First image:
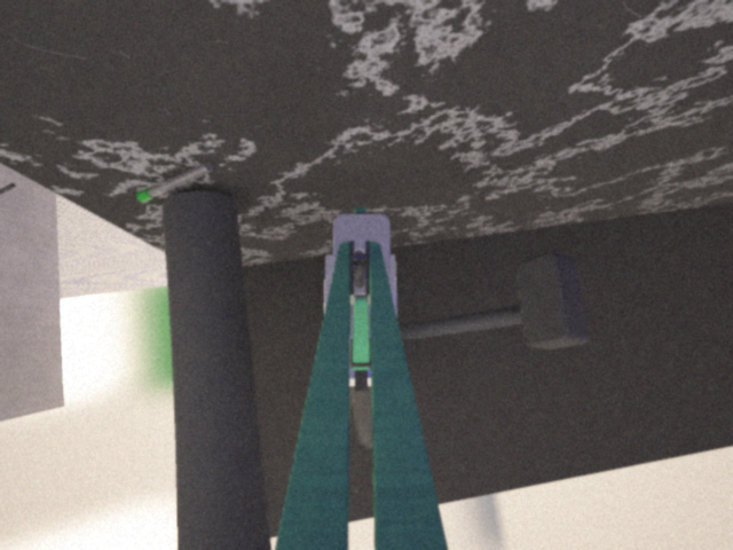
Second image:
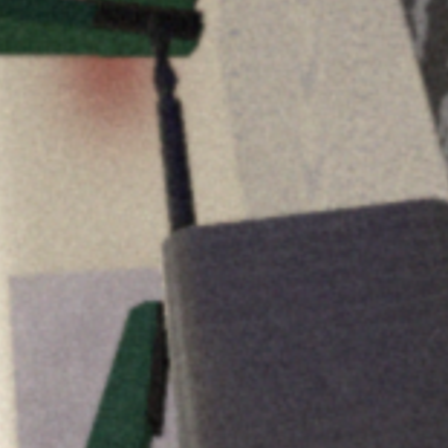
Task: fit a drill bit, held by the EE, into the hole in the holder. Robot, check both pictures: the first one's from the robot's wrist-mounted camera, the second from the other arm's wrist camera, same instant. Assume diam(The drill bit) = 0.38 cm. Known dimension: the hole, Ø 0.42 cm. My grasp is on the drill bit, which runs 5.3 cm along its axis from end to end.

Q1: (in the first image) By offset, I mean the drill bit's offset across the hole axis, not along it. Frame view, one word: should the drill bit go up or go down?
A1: up

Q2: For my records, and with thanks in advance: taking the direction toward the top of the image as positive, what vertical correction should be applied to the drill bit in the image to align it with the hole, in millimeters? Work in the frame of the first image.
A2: +15.1 mm
